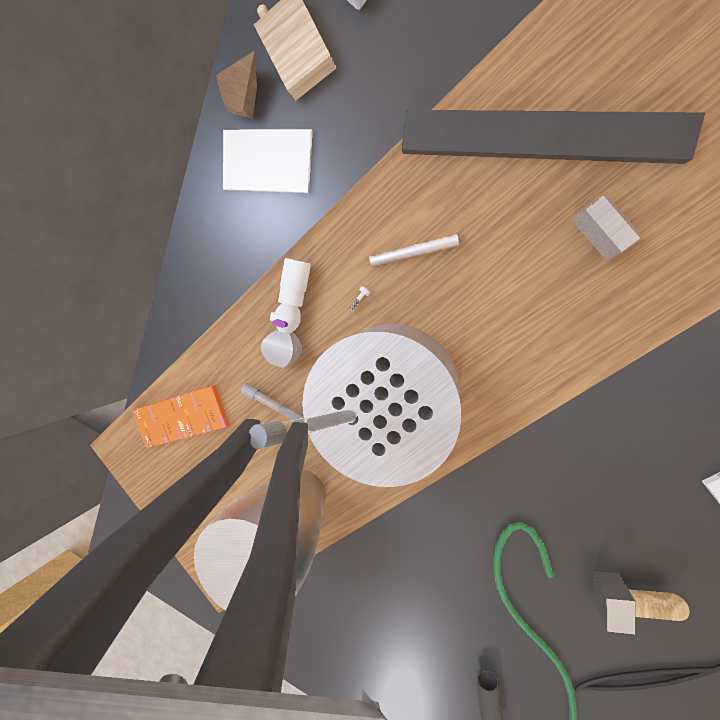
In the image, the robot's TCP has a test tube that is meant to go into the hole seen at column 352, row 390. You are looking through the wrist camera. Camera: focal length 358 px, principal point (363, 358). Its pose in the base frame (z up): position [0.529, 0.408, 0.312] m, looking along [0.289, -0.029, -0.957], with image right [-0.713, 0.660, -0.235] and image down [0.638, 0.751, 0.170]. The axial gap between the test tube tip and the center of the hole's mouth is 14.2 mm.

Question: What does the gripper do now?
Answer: Swing the test tube's tail end 15 degrees to the right and 10 degrees toward the bottom of the picture, pivoting on its tip. Shift the test tube 6.3 mm to the left and 12.6 mm toward the top of the picture. Then slide it straight in.
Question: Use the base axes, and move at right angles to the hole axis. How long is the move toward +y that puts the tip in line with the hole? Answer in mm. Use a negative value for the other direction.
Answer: -13.5
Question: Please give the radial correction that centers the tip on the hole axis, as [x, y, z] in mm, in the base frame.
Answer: [-3.9, -13.5, 0.0]
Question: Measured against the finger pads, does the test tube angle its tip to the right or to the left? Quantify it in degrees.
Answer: Right, 26 degrees
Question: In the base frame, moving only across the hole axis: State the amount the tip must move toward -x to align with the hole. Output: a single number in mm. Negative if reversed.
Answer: 3.9
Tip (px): (356, 414)
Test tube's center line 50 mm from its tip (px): (312, 424)
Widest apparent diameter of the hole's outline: 14 px
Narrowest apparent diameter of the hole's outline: 13 px
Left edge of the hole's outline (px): (345, 390)
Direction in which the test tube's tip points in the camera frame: [0.47, 0.02, 0.88]
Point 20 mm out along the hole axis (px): (344, 398)
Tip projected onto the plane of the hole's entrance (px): (361, 408)
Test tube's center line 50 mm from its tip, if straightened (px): (332, 443)
